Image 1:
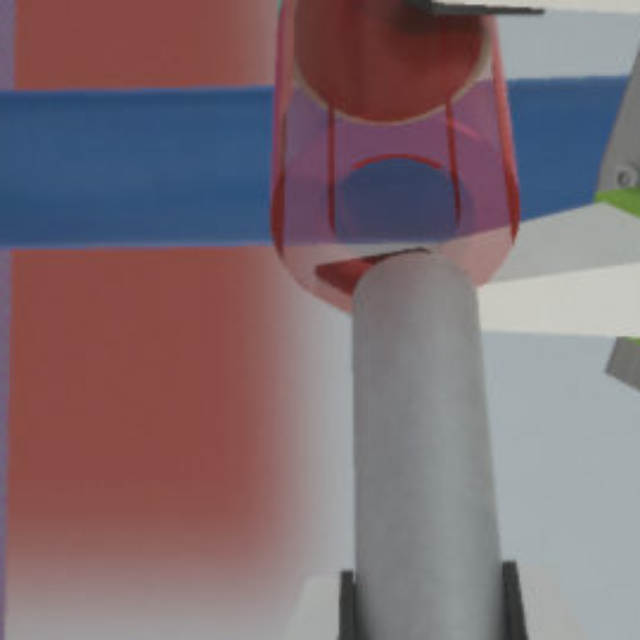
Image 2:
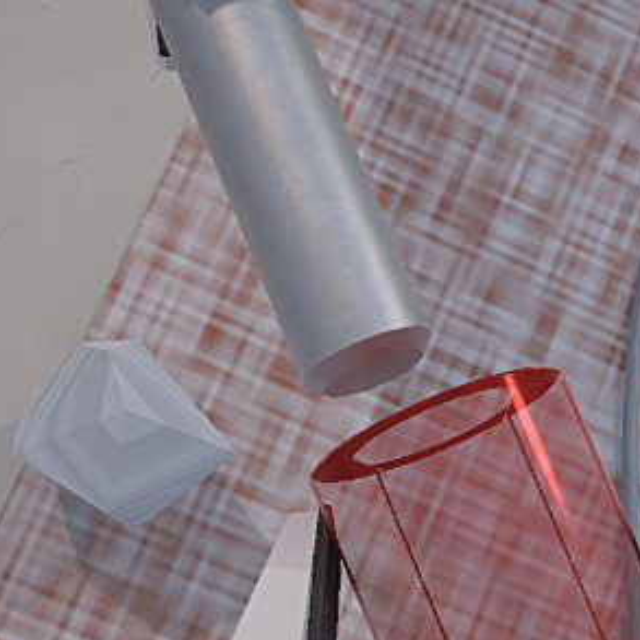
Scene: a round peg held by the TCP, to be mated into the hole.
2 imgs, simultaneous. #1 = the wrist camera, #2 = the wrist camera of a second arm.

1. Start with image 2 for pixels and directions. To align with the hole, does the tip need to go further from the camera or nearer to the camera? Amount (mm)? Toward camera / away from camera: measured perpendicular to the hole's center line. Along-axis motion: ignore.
further, 2.7 mm
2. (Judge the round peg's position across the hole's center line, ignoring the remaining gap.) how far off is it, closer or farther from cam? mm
closer, 2.7 mm
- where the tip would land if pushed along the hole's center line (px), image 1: (412, 254)
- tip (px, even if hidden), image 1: (414, 294)
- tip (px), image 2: (374, 373)
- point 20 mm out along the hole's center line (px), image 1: (400, 365)
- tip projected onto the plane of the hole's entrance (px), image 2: (400, 435)
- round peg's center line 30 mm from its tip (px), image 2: (249, 71)
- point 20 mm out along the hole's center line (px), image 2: (351, 226)
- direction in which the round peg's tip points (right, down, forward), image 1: [0.00, -0.80, 0.60]
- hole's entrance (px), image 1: (394, 223)
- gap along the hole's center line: 5.9 mm
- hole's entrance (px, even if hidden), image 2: (435, 427)
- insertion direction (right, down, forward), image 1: [0.00, -0.80, 0.60]
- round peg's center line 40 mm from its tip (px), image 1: (431, 619)
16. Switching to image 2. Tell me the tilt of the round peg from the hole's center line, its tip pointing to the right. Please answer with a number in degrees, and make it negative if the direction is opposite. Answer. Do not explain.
-0.3
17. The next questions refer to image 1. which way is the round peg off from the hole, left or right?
right
